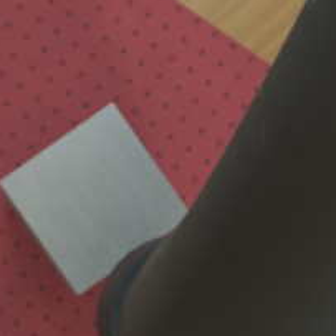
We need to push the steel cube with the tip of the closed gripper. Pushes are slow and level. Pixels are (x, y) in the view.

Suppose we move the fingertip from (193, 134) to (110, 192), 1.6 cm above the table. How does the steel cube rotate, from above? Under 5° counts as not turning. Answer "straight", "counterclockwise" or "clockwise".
straight
